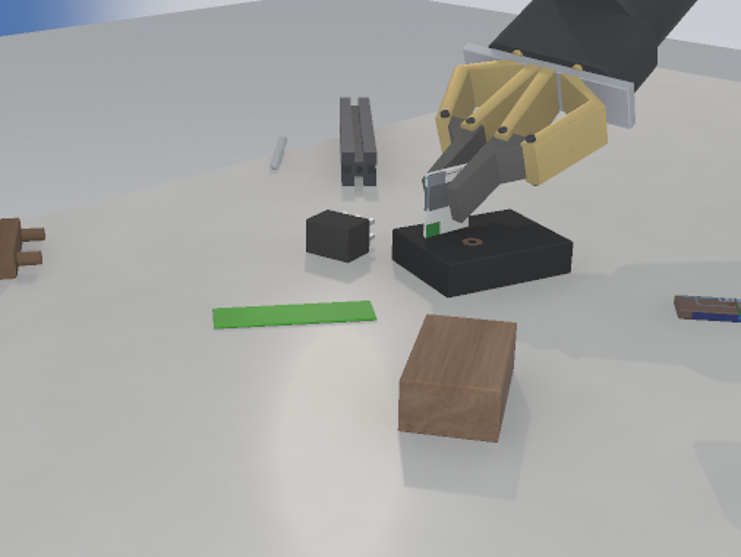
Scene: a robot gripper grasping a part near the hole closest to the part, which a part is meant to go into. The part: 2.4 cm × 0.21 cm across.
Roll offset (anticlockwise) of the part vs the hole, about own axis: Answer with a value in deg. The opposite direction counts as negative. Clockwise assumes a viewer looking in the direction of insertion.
3

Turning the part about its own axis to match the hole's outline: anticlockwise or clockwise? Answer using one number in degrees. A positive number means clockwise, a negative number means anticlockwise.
3

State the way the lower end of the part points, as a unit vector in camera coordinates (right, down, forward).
[-0.01, 0.84, 0.54]

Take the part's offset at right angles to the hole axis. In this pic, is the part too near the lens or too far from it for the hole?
Too near

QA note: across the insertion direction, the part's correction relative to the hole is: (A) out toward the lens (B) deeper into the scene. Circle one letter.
B

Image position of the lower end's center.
[446, 231]

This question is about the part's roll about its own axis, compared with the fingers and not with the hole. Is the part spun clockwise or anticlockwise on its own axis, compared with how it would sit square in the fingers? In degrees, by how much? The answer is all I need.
Clockwise, 21°

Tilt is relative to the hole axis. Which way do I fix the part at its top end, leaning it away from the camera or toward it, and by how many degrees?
Away from the camera, 7°

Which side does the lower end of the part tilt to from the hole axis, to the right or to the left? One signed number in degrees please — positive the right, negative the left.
0

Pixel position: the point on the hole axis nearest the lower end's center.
[454, 229]

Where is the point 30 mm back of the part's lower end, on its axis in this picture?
[448, 172]

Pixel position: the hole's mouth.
[454, 231]

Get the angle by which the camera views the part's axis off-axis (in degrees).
63°

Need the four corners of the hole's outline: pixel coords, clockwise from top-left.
[430, 234], [475, 226], [478, 228], [433, 236]

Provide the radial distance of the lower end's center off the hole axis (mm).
5 mm
